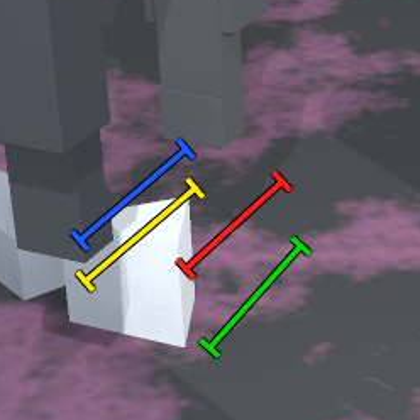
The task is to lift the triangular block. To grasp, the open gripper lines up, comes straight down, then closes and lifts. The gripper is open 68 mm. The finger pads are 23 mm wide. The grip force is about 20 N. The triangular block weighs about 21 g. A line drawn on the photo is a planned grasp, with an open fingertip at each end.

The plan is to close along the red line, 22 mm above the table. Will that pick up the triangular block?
No.
